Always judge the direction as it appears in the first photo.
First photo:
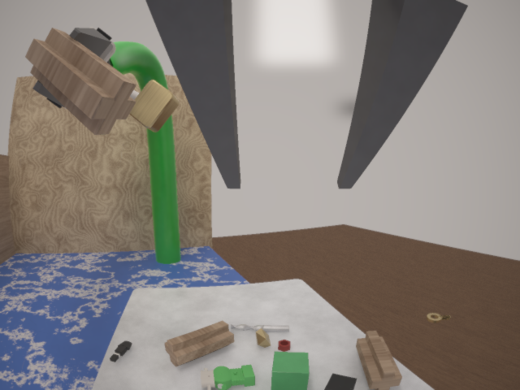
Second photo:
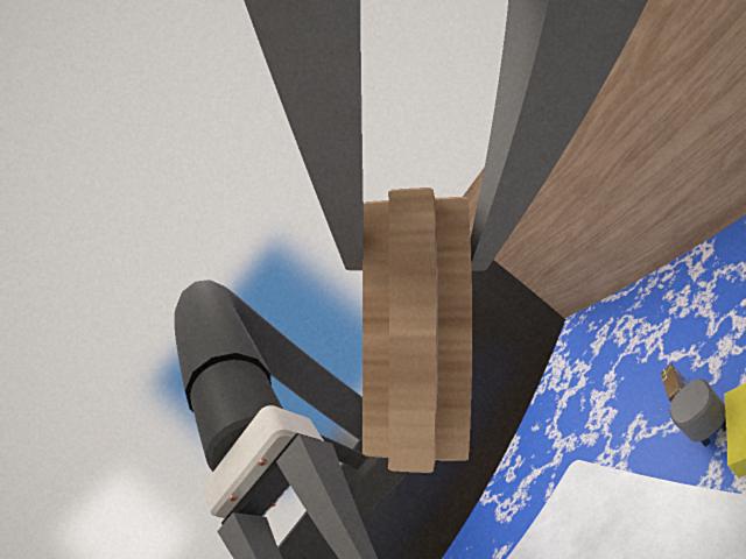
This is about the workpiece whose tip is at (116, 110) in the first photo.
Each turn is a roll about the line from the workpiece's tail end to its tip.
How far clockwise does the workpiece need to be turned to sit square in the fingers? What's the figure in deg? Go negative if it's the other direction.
+13
